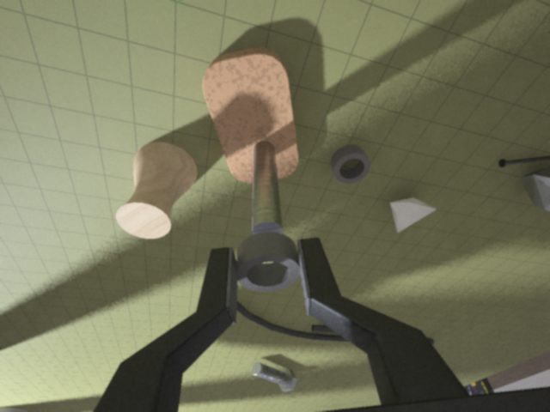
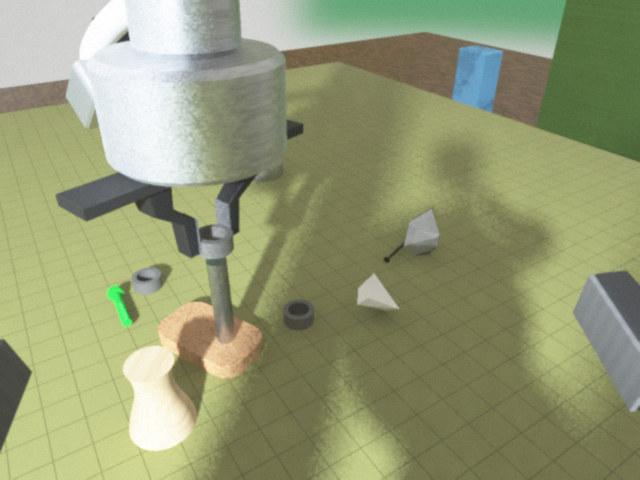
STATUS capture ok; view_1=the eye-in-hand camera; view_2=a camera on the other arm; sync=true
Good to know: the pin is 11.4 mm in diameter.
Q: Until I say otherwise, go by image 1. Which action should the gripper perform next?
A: It's lined up and straight, so push it straight on.

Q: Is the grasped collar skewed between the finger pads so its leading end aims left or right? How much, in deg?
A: 0.0°
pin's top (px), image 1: [267, 232]
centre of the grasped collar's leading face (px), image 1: [267, 251]
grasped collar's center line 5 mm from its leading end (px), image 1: [267, 263]
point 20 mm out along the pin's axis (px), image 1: [269, 281]
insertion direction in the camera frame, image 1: [-0.05, -0.67, 0.74]
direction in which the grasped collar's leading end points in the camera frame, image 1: [-0.07, -0.68, 0.73]
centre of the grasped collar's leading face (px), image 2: [214, 248]
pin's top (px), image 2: [216, 260]
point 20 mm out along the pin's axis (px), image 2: [212, 228]
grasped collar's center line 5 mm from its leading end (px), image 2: [214, 240]
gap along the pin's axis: 8 mm
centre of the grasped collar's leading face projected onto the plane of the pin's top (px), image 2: [216, 260]
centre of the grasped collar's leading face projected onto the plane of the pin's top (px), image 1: [266, 234]
